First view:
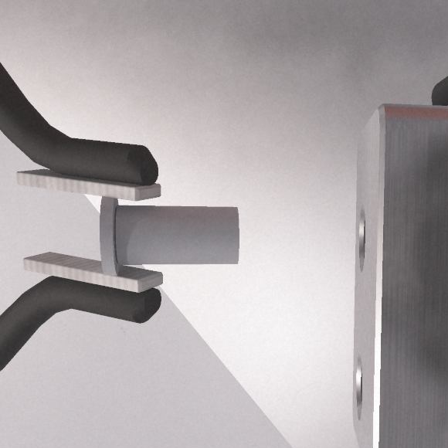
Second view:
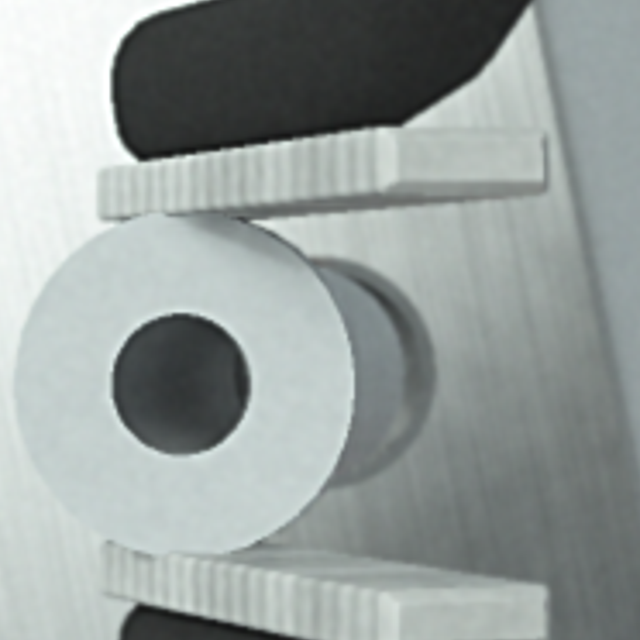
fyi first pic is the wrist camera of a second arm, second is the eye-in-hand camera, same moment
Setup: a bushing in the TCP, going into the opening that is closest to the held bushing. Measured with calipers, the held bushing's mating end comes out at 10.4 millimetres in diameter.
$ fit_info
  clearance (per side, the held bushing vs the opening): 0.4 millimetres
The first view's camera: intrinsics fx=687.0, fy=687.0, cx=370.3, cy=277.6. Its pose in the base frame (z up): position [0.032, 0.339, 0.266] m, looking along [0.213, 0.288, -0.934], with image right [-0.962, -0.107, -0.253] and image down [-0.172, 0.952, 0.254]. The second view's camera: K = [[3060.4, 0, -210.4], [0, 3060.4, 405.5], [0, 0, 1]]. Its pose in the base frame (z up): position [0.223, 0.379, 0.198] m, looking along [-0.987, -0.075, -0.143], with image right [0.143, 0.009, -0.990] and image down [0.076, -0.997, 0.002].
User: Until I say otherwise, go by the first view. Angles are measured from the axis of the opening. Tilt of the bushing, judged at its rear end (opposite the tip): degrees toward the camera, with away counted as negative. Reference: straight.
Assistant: 9°

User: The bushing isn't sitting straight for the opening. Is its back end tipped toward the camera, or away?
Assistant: Toward

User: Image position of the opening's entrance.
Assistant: (362, 238)

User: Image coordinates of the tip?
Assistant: (237, 235)

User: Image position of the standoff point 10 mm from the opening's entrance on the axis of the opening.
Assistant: (307, 237)

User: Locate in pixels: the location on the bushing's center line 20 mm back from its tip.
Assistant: (120, 235)

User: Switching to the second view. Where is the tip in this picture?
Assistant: (294, 374)

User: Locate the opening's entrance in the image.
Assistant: (316, 373)

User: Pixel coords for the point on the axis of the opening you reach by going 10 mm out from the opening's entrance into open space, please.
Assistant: (309, 372)

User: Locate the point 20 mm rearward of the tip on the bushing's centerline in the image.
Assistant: (195, 383)

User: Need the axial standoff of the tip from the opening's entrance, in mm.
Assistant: 22.8 mm

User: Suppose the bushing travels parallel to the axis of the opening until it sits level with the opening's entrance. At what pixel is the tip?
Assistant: (313, 376)

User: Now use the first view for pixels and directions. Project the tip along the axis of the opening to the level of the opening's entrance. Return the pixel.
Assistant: (362, 237)

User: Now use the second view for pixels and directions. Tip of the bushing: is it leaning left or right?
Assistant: Right.

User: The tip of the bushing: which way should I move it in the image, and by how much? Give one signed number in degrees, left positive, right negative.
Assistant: 9°
